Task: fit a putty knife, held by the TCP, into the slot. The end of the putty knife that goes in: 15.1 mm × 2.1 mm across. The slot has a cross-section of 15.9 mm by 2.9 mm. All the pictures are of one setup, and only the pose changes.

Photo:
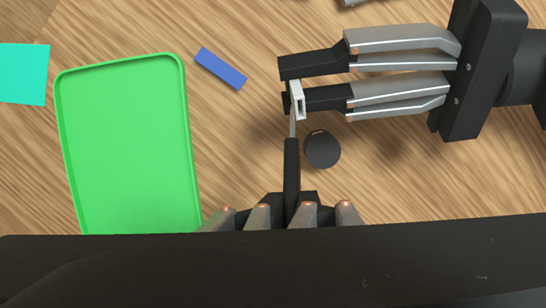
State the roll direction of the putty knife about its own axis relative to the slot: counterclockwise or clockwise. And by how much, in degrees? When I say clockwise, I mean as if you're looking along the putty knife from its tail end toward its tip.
0°
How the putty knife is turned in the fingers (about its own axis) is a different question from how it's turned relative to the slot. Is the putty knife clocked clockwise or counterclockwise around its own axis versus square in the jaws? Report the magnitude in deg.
0°
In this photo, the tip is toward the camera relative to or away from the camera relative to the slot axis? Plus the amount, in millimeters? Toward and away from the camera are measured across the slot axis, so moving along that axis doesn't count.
2.0 mm toward
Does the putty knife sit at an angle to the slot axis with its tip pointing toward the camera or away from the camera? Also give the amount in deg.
2° away

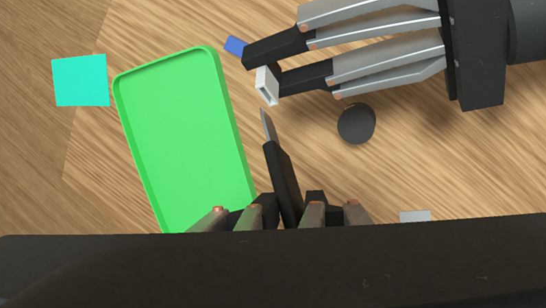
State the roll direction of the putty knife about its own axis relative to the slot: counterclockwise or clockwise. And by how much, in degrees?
2° counterclockwise
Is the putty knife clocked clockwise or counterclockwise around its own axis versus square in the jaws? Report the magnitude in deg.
22° counterclockwise
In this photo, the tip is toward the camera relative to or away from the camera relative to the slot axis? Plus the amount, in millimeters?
5.7 mm away
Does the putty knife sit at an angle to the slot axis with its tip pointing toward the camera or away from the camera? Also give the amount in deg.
3° away

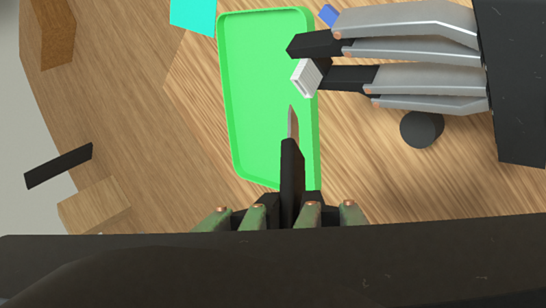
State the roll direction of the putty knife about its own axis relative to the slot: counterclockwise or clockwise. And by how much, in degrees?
10° clockwise
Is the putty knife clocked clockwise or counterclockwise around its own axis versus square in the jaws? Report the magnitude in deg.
15° counterclockwise
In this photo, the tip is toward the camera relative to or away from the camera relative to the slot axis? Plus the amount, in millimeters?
1.8 mm away
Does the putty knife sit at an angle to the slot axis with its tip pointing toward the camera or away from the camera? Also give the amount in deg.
20° away

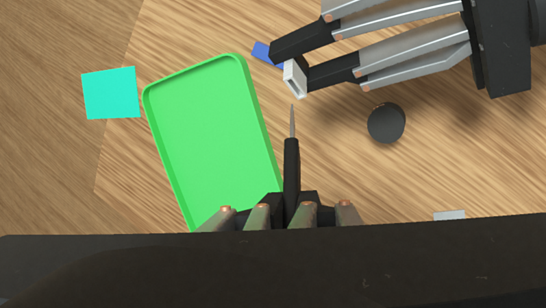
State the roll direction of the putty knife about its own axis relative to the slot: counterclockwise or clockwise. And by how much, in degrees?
25° clockwise
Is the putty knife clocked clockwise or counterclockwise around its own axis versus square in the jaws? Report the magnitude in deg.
0°
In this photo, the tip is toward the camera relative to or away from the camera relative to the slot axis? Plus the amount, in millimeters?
9.1 mm away
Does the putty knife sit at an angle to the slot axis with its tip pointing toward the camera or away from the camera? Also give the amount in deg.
0°

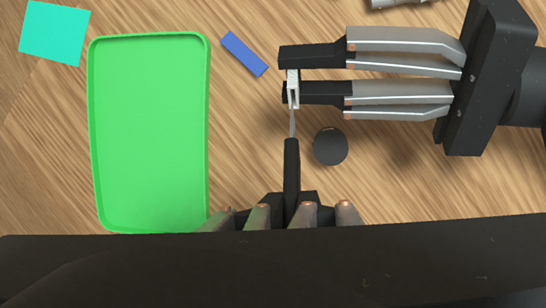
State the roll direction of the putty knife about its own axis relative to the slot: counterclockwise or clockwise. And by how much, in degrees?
0°
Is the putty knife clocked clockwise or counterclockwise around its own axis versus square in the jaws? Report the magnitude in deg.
0°
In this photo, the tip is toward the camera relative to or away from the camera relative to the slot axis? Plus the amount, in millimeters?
0.0 mm
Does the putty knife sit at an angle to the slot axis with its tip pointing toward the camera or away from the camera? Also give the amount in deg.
0°

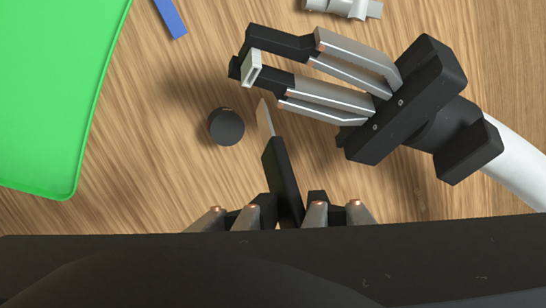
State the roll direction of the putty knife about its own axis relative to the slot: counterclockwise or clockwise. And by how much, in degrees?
8° counterclockwise
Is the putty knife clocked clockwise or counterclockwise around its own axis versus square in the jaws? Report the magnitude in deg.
25° clockwise
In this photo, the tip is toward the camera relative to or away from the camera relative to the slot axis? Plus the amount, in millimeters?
2.3 mm toward
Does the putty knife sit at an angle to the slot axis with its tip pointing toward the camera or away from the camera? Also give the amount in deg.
4° toward

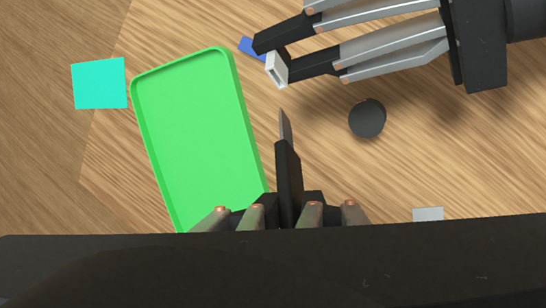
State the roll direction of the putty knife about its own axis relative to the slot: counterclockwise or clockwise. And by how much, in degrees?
2° clockwise
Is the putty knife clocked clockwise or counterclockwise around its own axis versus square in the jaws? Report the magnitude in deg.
20° counterclockwise
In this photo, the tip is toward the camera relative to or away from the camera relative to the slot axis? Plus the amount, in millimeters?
10.1 mm away
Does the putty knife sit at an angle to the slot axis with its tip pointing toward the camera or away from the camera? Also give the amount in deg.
2° away

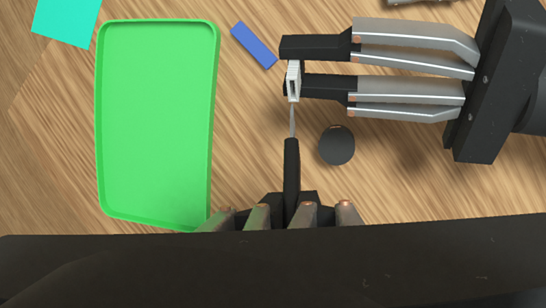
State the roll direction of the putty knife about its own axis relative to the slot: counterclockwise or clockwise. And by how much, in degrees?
0°
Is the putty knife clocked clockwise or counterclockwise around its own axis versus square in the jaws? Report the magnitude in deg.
0°
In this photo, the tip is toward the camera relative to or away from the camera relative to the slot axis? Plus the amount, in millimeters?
12.2 mm away
